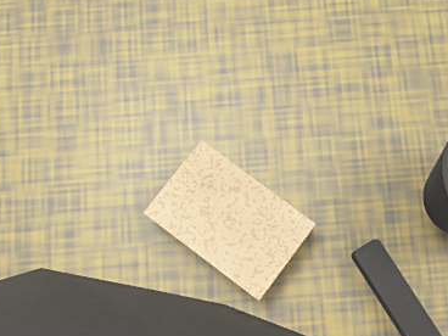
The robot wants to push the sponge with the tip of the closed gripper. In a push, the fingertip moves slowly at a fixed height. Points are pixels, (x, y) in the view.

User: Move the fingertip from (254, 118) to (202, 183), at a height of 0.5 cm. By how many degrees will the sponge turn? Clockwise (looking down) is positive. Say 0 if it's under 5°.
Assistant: -24
